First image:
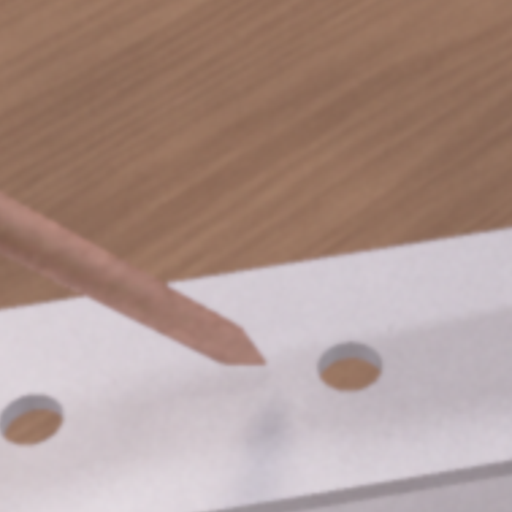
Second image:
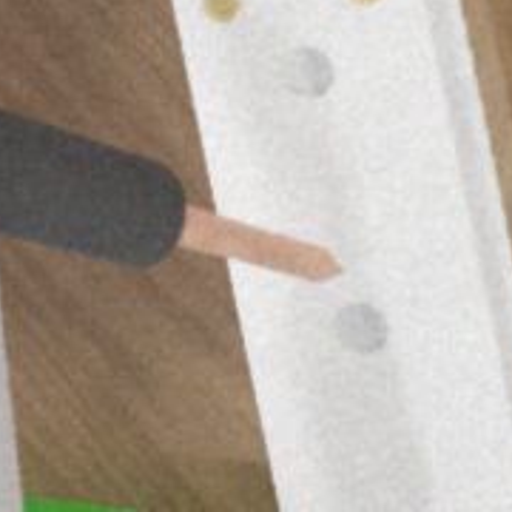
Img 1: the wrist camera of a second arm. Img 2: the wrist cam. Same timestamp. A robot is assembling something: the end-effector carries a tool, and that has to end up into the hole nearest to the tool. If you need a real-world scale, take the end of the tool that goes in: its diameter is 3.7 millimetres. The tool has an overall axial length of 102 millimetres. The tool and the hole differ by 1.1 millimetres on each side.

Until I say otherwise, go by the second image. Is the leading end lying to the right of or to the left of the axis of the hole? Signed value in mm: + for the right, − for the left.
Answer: -4
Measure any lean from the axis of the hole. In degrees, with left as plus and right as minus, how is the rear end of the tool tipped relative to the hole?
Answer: +25.9°
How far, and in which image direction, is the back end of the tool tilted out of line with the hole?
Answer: 25.9° to the left
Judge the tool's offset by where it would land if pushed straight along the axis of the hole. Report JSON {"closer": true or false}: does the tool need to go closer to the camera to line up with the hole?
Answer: {"closer": false}
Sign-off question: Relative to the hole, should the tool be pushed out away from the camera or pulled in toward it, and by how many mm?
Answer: Out away from the camera, 7 mm
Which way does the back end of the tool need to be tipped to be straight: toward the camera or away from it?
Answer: The back end needs to be tipped away from the camera.
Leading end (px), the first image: (264, 362)
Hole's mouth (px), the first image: (349, 366)
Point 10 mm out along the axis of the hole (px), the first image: (344, 288)
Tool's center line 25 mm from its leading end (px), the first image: (76, 263)
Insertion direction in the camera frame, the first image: [0.06, 0.62, 0.78]
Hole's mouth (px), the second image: (360, 328)
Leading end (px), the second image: (341, 271)
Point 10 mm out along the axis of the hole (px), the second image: (348, 372)
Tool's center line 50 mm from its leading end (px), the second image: (84, 195)
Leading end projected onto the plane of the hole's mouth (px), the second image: (345, 261)
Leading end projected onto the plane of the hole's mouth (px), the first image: (266, 381)
